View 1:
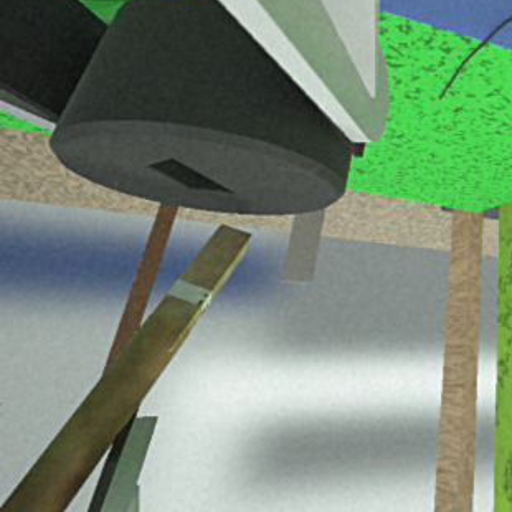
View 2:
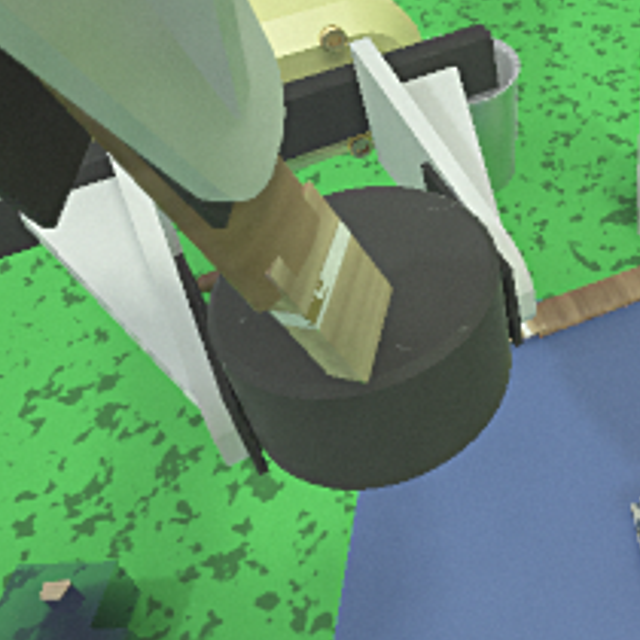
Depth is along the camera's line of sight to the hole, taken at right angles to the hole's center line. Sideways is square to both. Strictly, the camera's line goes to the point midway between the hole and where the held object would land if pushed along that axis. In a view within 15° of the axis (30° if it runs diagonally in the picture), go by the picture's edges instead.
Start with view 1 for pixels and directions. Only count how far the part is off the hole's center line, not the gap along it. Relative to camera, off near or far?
Far

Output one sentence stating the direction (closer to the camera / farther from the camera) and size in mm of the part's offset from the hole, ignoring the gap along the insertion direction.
The part is 14.0 mm farther from the camera.

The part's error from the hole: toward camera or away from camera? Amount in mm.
Away from camera, 14.0 mm.

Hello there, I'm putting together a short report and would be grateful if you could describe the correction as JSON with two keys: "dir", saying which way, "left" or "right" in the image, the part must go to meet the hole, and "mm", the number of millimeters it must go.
{"dir": "left", "mm": 7.9}

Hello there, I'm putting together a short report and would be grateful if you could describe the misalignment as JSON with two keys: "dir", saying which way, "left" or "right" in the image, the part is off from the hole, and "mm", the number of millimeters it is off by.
{"dir": "right", "mm": 7.9}

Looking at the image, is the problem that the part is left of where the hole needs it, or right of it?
It's right of it.

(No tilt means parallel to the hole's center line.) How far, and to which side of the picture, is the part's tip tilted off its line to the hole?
20° to the right

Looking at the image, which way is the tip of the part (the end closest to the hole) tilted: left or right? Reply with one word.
right
